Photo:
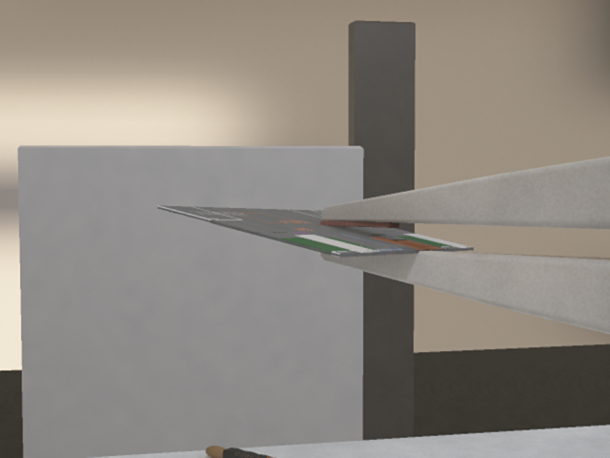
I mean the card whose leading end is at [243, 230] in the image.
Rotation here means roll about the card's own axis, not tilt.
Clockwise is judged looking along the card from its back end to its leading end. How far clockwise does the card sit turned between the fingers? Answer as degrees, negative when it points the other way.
-11

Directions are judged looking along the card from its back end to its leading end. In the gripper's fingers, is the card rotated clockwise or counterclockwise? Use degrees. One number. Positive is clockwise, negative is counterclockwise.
-11

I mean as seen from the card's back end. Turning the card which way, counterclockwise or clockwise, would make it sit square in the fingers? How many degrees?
clockwise, 11°

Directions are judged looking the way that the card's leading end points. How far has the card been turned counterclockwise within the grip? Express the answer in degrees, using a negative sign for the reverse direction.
11
